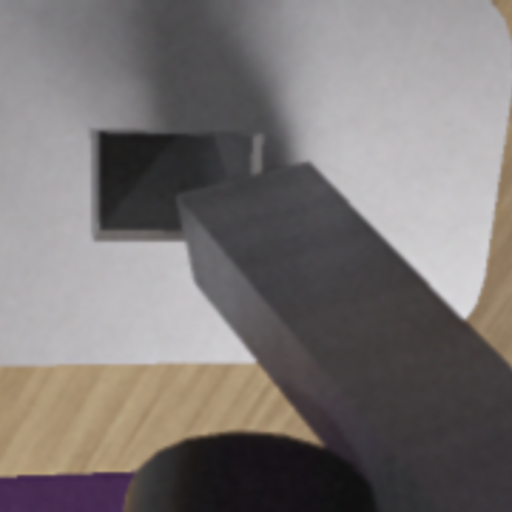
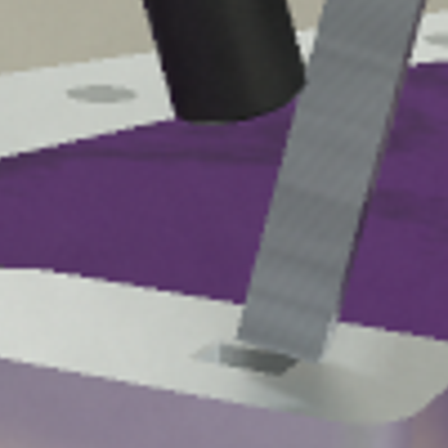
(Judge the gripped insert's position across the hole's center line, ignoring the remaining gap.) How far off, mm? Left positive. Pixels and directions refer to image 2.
-3.5 mm

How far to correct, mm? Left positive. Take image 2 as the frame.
3.5 mm

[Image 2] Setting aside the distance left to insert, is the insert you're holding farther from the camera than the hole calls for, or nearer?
Nearer

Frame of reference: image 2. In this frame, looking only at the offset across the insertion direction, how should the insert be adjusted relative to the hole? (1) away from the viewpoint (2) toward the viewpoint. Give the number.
1

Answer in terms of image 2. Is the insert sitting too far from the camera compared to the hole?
No

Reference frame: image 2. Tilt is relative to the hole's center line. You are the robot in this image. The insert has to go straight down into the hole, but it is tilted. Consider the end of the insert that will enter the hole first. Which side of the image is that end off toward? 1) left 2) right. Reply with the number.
1

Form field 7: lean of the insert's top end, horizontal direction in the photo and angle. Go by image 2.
Right, 12°

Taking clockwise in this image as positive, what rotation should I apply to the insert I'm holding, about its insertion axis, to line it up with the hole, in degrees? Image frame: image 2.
+11°

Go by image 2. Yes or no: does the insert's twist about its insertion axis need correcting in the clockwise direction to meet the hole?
Yes

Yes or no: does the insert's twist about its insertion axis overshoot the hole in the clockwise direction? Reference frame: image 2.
No
